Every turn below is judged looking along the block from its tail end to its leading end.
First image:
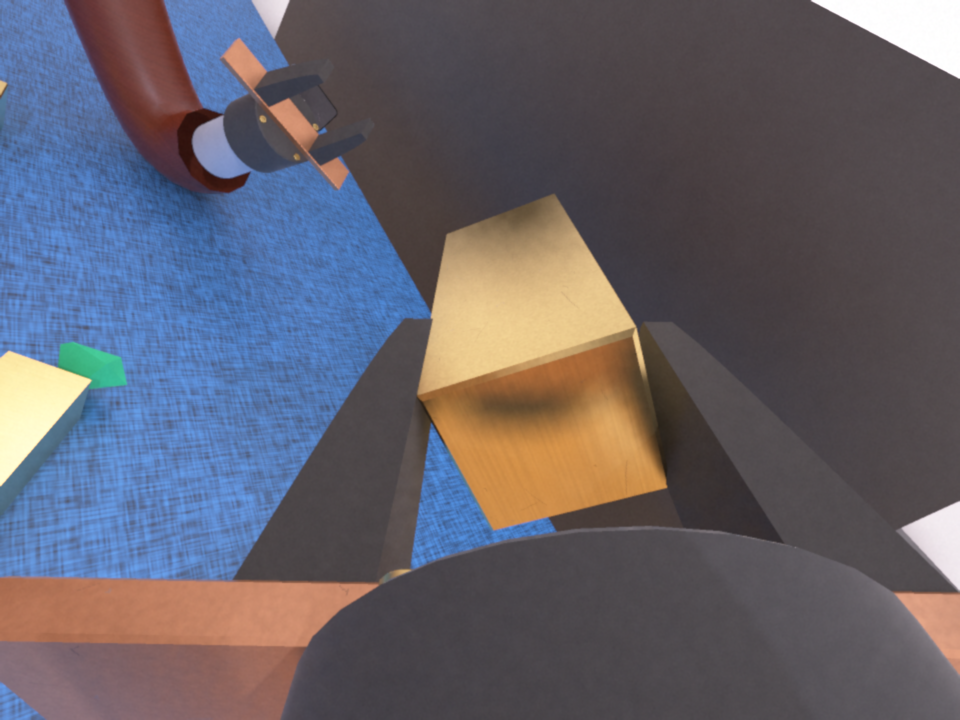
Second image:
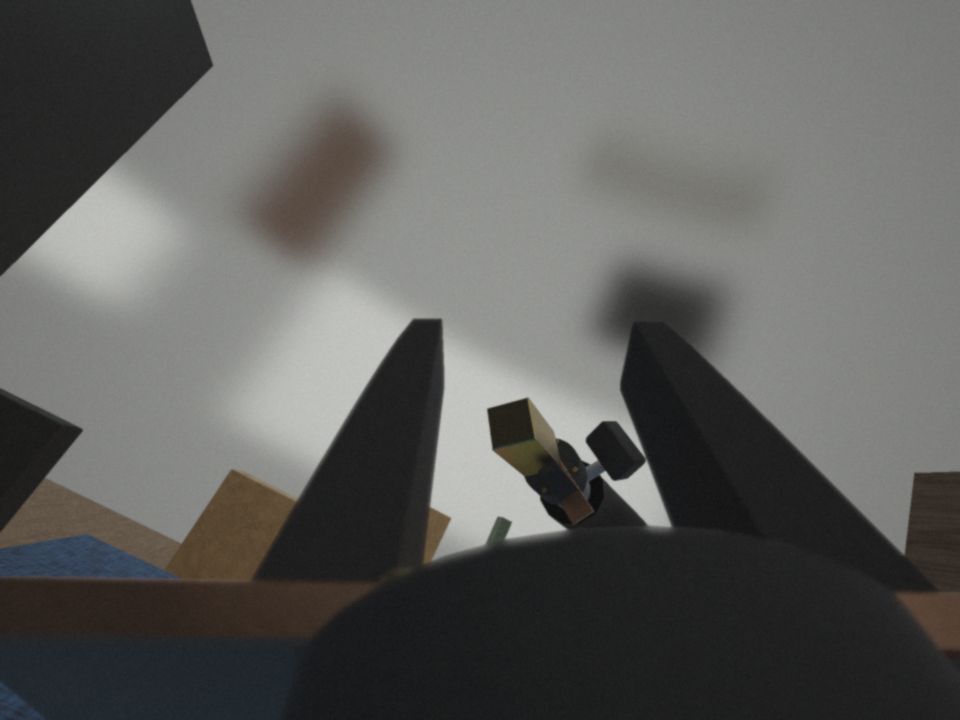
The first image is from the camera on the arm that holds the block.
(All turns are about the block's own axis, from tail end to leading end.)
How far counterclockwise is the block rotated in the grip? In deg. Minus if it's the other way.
21
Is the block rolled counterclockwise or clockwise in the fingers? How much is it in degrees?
counterclockwise, 21 deg
